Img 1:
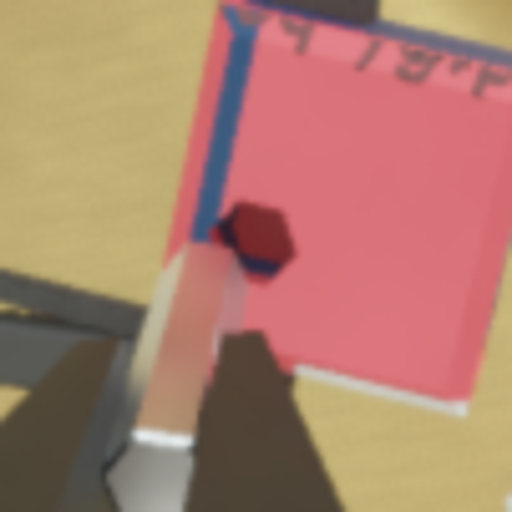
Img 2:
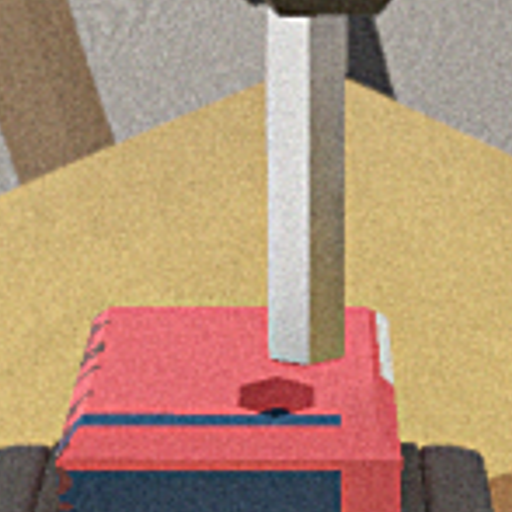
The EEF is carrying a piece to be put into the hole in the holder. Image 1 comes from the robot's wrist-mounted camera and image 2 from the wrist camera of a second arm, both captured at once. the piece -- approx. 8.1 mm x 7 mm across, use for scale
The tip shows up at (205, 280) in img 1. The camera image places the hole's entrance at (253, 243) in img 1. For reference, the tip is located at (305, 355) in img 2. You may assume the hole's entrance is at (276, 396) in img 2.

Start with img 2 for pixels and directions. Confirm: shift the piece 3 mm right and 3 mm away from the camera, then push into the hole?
Not yet. That move goes the wrong way. Swing the piece's back end 8.5 degrees toward the camera, pivoting on its tip. Roll it 2.8 degrees clockwise, as seen from its back end. Move the piece 3 mm left and 3 mm away from the camera. Then guide it straight in.
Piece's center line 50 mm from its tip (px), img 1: (160, 465)
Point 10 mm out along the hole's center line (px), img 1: (231, 267)
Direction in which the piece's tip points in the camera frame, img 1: [-0.03, -0.26, 0.97]
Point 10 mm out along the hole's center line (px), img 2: (275, 304)
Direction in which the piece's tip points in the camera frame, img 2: [0.00, 0.96, 0.29]
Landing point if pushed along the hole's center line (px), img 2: (305, 409)
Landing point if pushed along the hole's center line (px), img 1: (218, 265)

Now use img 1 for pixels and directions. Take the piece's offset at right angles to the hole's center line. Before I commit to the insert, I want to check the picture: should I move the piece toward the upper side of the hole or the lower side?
Move it toward the upper side in the picture.

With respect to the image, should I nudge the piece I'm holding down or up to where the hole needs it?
up
